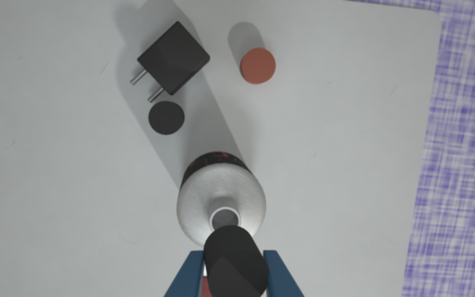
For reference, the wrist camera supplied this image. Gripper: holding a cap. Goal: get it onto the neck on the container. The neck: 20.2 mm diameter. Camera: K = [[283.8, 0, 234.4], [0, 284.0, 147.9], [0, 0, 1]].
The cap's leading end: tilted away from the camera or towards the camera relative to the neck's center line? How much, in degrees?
towards, 1 deg
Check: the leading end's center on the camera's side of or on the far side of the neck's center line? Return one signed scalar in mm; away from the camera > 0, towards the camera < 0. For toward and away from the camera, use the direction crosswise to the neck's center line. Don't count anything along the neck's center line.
1.0
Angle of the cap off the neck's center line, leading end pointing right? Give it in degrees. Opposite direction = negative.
-4
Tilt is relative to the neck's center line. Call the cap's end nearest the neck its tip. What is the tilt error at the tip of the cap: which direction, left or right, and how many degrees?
Left, 4°
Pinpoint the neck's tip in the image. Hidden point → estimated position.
(225, 222)
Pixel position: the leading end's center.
(229, 249)
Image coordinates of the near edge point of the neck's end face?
(222, 207)
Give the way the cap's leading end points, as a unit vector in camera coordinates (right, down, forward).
[-0.19, -0.14, 0.97]
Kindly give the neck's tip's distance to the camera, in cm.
18.0 cm
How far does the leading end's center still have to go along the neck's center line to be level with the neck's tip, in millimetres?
32.1 mm
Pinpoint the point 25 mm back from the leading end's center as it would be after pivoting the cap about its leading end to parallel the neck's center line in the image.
(235, 278)
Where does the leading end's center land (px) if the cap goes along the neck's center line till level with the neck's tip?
(223, 223)
